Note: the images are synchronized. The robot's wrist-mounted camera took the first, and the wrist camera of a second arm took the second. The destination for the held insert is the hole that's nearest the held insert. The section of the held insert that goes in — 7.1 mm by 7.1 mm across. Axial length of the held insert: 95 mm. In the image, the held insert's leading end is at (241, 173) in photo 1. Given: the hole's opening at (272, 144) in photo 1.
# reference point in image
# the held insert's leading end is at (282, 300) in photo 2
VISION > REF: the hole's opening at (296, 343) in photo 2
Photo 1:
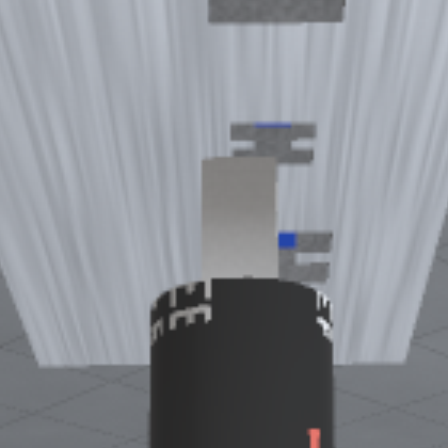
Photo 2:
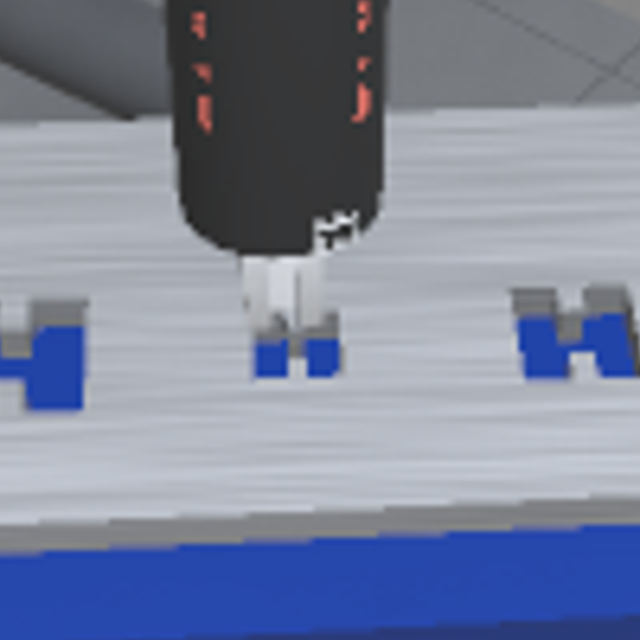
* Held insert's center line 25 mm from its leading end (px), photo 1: (242, 416)
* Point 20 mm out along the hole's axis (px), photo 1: (274, 335)
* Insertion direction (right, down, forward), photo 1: [-0.01, -0.97, 0.26]
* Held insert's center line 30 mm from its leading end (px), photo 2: (277, 51)
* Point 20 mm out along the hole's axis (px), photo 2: (294, 188)
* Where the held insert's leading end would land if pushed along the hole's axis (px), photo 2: (282, 318)
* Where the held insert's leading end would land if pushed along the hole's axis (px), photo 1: (240, 150)
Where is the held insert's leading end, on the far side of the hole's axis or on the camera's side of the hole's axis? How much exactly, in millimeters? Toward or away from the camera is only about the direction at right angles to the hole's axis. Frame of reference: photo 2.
Far side, 3 mm
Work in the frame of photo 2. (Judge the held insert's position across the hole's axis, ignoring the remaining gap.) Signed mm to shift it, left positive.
-1 mm
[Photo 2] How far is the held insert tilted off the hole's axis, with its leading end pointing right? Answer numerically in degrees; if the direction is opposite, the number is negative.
0
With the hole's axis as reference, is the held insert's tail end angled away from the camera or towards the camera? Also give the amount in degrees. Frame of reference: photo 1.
0°
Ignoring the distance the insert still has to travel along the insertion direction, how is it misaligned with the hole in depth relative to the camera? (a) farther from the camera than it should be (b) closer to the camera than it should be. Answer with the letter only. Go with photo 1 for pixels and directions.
a
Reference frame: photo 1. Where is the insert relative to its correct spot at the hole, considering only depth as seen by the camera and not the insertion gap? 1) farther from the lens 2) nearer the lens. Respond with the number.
1
